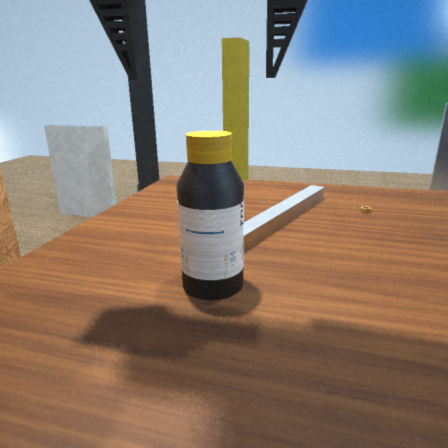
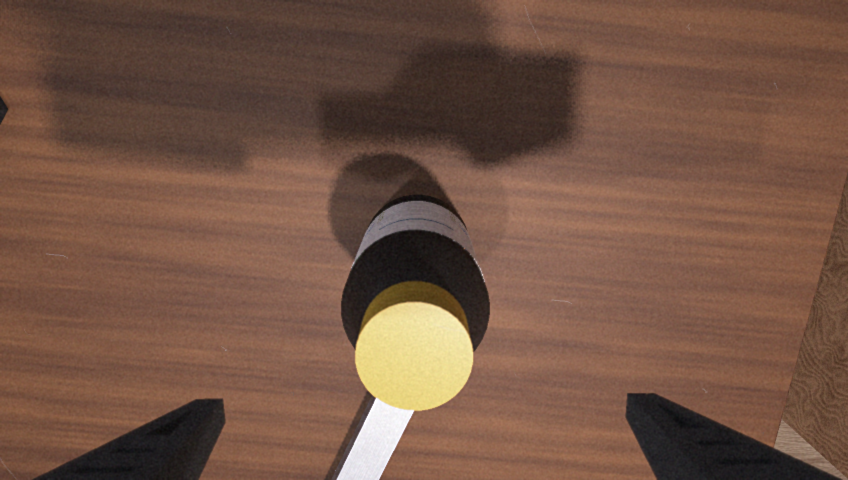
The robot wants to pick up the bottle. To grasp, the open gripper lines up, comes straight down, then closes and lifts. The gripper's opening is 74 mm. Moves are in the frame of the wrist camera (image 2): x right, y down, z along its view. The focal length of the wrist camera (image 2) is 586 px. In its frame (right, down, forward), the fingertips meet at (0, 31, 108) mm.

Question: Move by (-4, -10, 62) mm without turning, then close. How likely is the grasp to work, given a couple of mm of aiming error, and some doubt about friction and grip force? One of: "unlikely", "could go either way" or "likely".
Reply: likely
